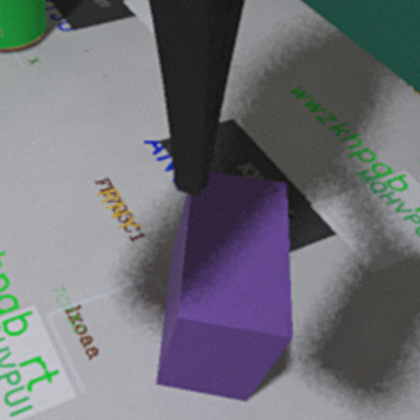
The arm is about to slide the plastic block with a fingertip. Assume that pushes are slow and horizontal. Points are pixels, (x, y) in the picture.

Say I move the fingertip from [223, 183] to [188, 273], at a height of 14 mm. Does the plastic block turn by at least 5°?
Yes.
